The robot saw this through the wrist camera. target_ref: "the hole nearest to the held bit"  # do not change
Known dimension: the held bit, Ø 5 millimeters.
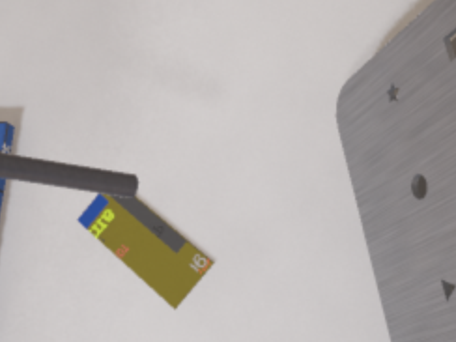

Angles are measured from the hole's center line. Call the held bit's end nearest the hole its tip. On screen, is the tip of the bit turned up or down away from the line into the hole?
down

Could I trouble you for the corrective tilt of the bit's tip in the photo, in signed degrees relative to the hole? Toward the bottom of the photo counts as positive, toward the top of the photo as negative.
-11°

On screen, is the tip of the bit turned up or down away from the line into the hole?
down

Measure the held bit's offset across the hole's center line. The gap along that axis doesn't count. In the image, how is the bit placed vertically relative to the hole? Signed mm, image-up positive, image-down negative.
+2.2 mm

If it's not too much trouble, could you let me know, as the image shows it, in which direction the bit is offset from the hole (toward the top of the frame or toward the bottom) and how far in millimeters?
Toward the top of the frame, 2.2 mm
